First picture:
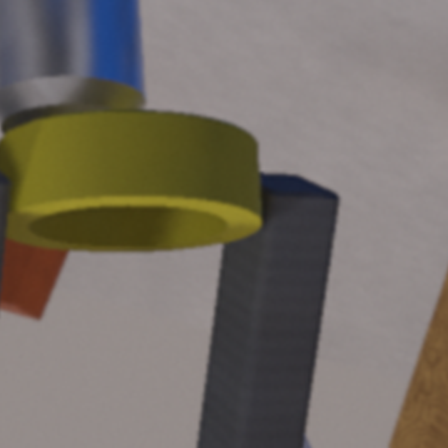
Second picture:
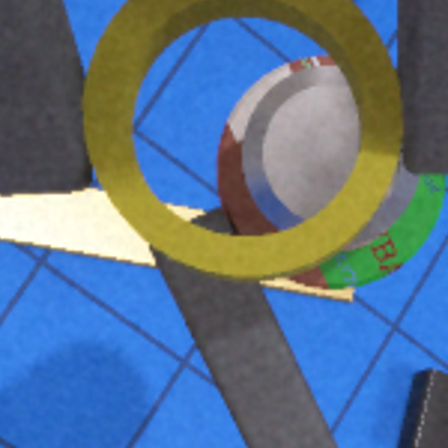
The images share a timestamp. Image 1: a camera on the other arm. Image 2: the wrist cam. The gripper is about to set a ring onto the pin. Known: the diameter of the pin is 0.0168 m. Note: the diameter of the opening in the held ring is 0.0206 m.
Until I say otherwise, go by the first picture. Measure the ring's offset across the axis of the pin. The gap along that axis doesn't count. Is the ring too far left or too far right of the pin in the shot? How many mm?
Right, 6.4 mm
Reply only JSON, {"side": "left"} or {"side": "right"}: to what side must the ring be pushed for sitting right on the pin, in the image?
{"side": "left"}
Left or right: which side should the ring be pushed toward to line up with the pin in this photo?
left
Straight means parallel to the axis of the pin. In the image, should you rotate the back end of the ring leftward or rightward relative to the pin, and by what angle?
Rightward, 2.7°
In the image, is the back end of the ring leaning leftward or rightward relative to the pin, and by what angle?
Leftward, 2.7°
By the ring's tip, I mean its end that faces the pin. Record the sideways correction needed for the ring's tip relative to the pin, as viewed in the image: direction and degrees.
Left, 2.7°
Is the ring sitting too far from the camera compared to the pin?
Yes
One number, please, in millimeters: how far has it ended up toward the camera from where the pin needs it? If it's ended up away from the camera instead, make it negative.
-4.8 mm
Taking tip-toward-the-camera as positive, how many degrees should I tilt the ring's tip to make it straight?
-2.9 degrees
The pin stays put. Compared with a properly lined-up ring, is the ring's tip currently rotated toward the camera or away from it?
The tip is rotated 2.9° toward the camera.
